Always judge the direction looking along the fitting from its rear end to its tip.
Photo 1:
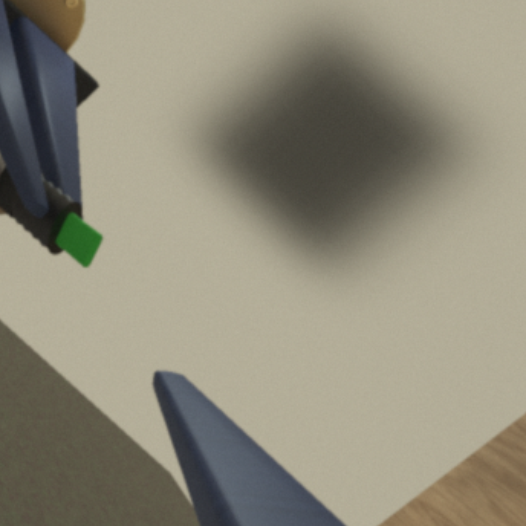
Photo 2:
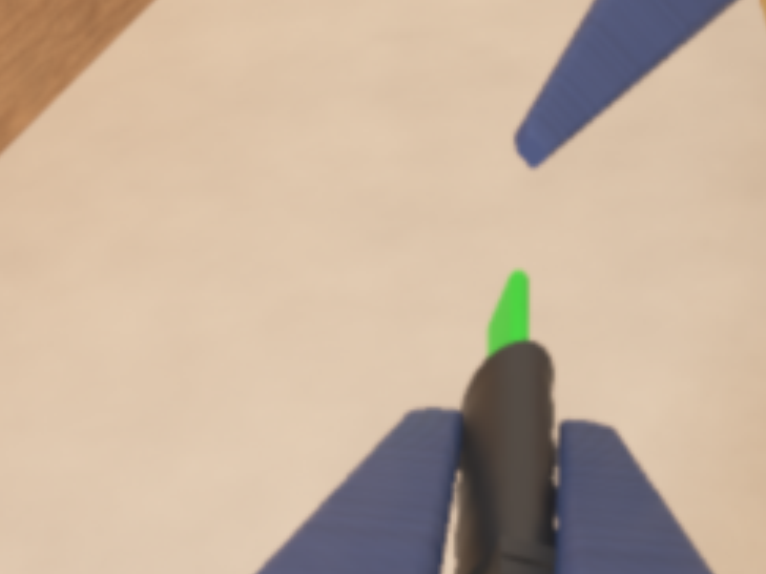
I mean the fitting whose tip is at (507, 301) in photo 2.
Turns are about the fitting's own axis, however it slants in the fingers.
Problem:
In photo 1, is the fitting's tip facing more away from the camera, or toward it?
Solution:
Toward
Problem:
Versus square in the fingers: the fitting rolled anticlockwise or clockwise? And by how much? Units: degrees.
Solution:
Clockwise, 15.6°
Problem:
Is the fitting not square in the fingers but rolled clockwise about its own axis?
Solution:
Yes
